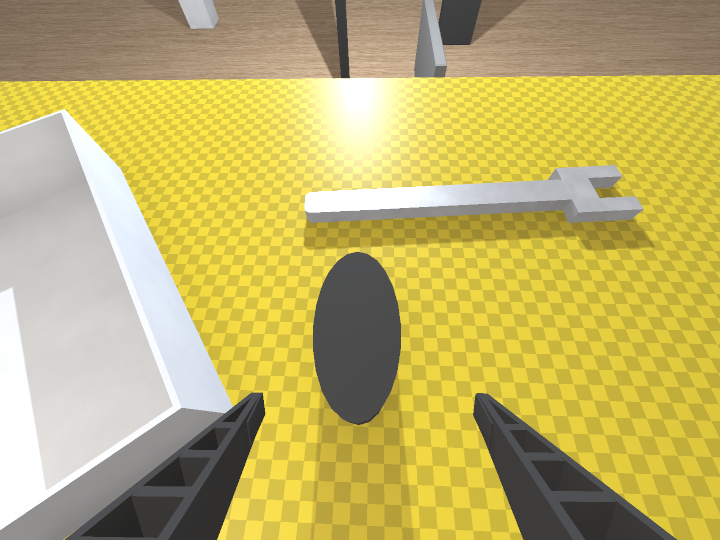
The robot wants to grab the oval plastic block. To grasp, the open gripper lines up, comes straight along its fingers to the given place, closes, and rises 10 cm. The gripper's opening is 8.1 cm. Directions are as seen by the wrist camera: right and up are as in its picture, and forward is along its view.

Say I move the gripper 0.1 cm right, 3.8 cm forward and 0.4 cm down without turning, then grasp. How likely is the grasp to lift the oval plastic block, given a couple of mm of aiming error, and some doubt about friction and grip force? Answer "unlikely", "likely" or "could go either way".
could go either way

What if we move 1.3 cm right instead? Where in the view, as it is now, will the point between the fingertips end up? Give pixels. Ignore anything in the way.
(403, 403)

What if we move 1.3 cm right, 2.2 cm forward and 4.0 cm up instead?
(396, 295)
